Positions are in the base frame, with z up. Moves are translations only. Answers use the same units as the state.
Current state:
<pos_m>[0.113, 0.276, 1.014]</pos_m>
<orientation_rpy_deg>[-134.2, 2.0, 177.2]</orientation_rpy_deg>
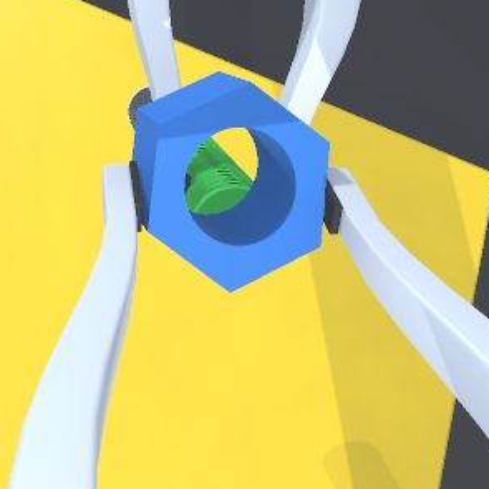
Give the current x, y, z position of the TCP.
[0.113, 0.276, 1.014]
